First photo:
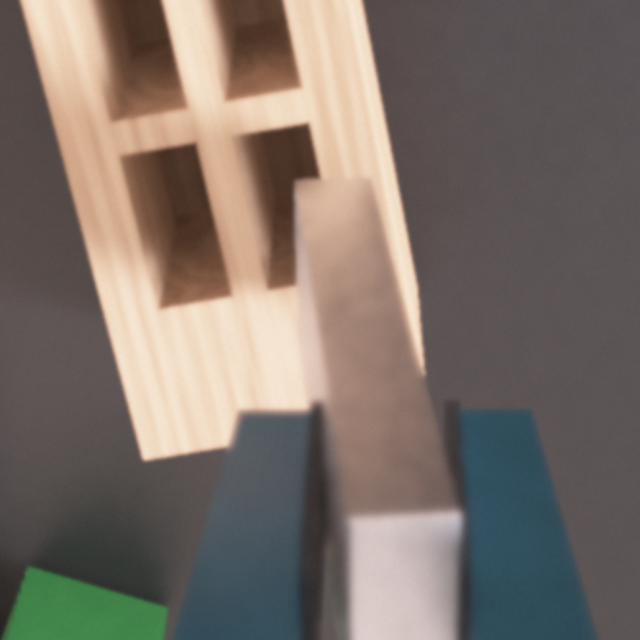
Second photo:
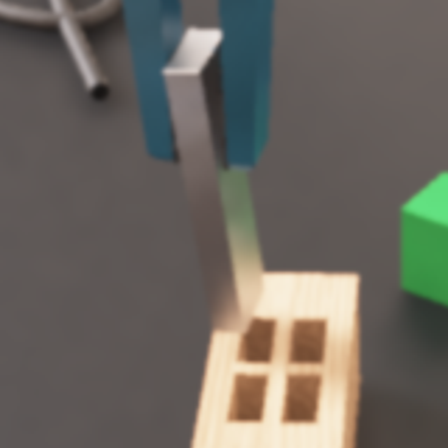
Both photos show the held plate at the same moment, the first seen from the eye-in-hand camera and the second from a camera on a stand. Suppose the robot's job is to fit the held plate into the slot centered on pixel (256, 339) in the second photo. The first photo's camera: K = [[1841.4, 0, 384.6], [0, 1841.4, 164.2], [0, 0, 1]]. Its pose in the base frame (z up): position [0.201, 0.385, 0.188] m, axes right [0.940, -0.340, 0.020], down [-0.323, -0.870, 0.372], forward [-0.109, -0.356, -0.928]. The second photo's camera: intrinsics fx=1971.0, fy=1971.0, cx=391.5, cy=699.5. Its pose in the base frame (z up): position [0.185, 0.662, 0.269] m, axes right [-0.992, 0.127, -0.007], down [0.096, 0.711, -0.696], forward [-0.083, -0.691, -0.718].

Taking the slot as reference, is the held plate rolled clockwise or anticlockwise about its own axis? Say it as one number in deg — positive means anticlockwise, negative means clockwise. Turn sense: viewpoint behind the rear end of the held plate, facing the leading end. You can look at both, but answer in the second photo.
-10
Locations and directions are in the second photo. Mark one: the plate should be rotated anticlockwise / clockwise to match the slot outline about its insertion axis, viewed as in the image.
anticlockwise
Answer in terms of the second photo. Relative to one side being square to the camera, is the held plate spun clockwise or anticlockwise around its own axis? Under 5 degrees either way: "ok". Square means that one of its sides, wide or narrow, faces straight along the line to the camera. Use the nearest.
Clockwise
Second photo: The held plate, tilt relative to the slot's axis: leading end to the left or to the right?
Right
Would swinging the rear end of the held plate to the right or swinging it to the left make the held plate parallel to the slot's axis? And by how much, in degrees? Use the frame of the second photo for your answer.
5 degrees right
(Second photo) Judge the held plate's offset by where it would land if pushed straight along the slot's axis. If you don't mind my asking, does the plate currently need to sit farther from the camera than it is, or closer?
closer
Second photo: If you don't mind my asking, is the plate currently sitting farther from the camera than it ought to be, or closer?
farther
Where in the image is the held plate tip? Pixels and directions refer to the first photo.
(333, 257)
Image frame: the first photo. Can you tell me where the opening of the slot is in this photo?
(288, 208)
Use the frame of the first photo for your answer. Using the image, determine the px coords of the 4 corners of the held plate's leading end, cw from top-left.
(294, 179), (370, 176), (371, 332), (297, 336)
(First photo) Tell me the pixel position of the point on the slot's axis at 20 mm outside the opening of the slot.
(281, 301)
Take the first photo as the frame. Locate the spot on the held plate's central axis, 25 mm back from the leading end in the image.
(357, 383)
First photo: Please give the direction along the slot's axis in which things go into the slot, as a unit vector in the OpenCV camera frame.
[-0.02, -0.37, 0.93]
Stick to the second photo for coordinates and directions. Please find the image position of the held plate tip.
(239, 311)
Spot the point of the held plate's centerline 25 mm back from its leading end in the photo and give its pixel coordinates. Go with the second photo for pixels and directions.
(221, 205)
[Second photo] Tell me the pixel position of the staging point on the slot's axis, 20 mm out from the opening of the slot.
(251, 257)
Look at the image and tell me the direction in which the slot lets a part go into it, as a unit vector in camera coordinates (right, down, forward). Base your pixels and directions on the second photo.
[0.01, 0.70, 0.72]
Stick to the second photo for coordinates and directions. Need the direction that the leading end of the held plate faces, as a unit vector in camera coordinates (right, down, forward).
[0.09, 0.70, 0.71]
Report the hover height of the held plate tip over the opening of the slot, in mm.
4
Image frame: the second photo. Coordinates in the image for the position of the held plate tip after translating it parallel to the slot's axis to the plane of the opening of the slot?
(240, 328)
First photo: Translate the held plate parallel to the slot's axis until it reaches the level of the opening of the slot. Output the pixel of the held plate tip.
(334, 238)
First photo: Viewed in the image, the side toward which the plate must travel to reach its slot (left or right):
Left
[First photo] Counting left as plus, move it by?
4 mm
